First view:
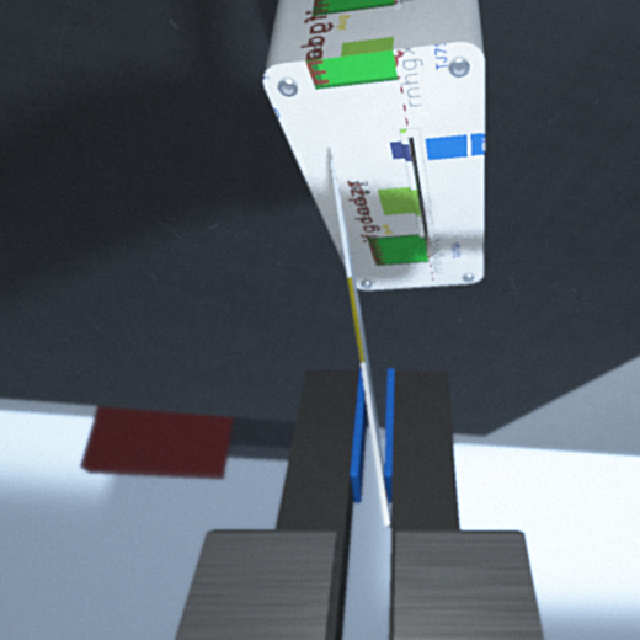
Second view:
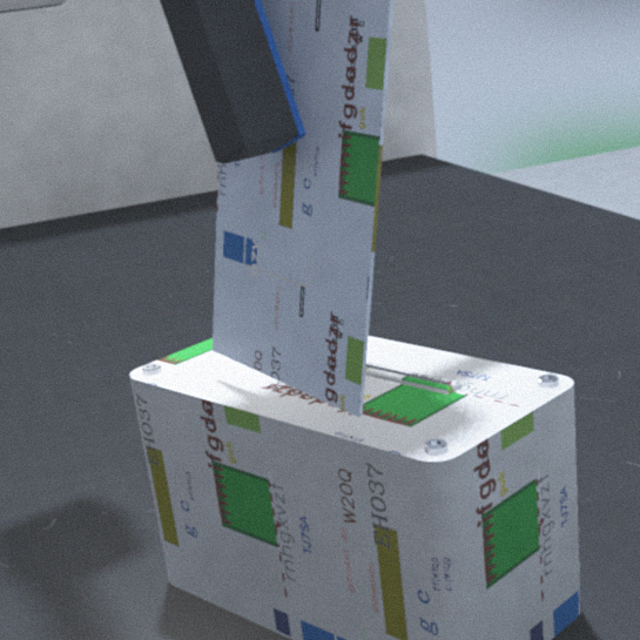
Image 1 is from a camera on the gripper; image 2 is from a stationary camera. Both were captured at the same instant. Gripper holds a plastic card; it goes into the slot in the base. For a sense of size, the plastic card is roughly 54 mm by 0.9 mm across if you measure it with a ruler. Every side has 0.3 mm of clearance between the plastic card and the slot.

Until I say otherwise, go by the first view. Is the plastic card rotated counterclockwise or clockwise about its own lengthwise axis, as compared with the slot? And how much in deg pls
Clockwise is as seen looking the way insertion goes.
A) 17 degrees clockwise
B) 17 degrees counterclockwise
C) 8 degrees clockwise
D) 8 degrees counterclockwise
C
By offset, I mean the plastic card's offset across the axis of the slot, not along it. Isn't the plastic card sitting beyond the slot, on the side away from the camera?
Yes
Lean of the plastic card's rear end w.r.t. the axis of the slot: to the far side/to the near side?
far side
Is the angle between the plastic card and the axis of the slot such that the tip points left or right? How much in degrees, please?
left, 10 degrees
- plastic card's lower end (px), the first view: [343, 220]
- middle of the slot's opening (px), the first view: [421, 206]
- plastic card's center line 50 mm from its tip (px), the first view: [368, 379]
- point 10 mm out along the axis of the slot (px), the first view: [422, 233]
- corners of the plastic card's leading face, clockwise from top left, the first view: [330, 163], [334, 163], [352, 262], [350, 263]
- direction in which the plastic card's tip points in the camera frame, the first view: [-0.18, -0.90, 0.41]
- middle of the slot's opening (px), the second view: [357, 363]
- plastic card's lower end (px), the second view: [281, 381]
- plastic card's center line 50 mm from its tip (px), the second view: [293, 150]
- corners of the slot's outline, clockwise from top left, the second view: [277, 346], [281, 345], [447, 382], [443, 384]
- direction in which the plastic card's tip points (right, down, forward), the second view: [-0.08, 0.94, 0.32]
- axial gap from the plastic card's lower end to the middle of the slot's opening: 3.6 mm
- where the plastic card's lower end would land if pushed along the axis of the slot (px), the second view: [283, 397]
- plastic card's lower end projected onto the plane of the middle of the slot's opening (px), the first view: [344, 211]
